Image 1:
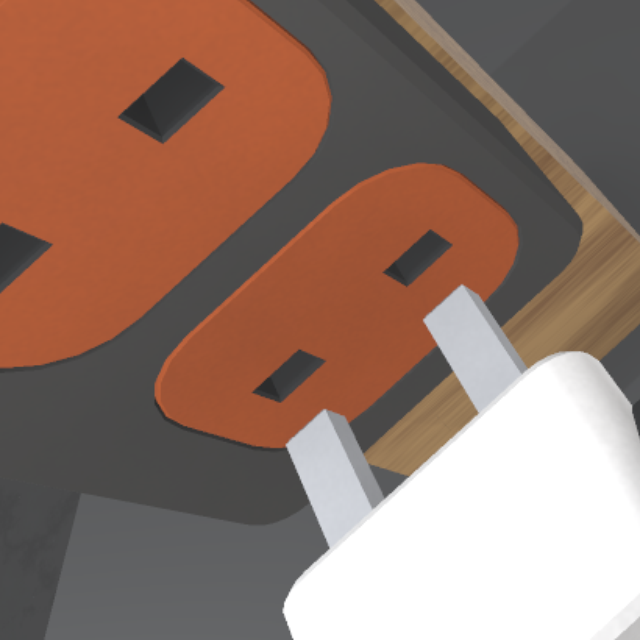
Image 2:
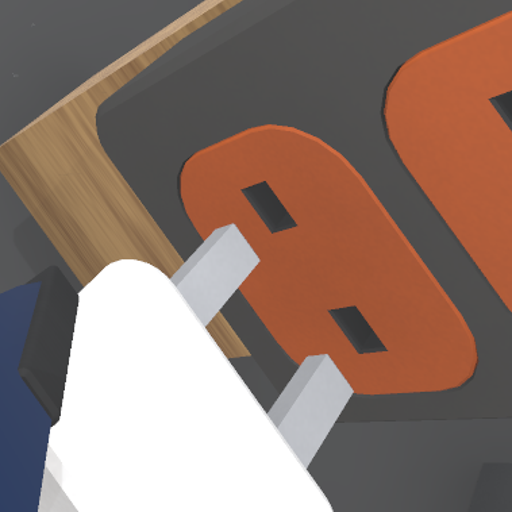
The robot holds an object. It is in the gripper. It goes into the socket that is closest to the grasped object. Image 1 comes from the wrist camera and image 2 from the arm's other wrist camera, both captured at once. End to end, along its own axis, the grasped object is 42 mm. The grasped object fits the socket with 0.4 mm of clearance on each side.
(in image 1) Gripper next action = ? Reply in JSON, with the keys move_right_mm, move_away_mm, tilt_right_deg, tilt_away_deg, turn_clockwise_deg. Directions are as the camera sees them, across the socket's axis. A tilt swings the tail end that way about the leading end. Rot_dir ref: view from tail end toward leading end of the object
{"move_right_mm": -0.1, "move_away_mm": 0.1, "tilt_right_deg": 0, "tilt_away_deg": 0, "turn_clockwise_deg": 0}
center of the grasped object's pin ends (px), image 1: (381, 365)
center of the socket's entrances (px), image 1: (354, 317)
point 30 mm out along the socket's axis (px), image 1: (466, 521)
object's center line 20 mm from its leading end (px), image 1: (457, 506)
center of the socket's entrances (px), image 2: (312, 268)
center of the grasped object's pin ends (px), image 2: (285, 306)
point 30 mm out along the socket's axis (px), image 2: (196, 423)
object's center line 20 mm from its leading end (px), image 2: (205, 412)
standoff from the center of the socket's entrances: 8.2 mm
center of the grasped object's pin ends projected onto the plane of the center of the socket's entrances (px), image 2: (313, 269)
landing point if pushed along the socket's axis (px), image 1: (354, 316)
